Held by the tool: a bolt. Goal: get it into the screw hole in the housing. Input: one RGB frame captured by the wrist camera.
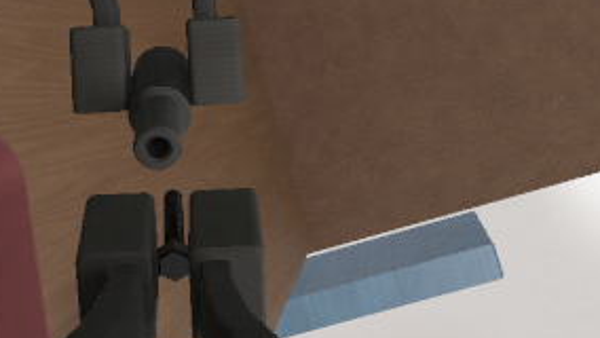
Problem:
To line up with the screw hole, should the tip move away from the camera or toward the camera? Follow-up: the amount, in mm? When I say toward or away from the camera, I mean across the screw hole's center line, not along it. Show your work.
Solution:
Tip at (173, 197), screw hole at (157, 149)
Gap along the axis ≈ 10.3 mm
Pushed straight in, it lands at (174, 164)
Its miss has a component of 14.3 px away from the camera
Scale that way ≈ 5.48 px/mm
Offset = 14.3 / 5.48 = 2.6 mm
So: 2.6 mm toward
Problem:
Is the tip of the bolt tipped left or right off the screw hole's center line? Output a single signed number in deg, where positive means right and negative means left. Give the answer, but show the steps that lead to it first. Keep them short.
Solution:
Tip at (173, 197)
10 mm back along its center line: (174, 233)
If it were straight, that would be at (172, 233)
The difference has a component of 2.0 px right
At about 6.81 px/mm, that's 2.0 / 6.81 = 0.3 mm
Its back end leans asin(0.3 / 10) = 2° that way, so its tip points left
So: -2
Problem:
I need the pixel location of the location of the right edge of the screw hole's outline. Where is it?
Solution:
(169, 149)
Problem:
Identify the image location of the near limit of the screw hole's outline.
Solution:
(158, 138)
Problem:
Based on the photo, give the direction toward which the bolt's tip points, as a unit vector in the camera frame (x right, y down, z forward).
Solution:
[-0.05, -0.27, 0.96]
